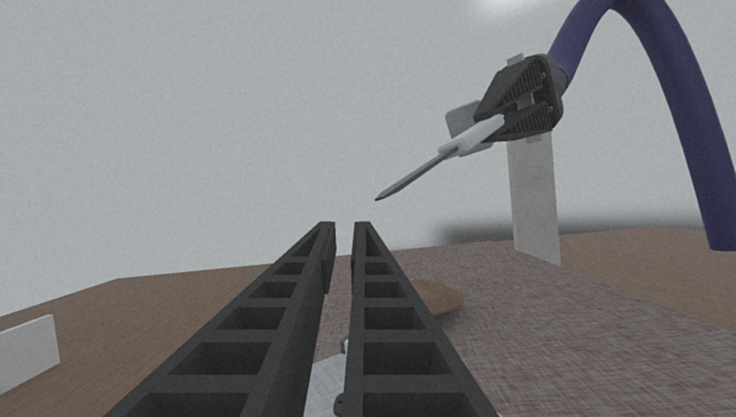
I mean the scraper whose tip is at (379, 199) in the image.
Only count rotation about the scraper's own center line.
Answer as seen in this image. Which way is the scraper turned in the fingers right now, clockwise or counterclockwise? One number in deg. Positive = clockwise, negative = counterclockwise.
-6
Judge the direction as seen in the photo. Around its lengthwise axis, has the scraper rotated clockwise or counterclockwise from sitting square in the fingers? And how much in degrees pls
Counterclockwise, 6 degrees
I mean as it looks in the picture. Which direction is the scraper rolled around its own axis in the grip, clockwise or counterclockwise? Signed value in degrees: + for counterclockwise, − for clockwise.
6
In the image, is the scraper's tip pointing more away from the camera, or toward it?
Toward
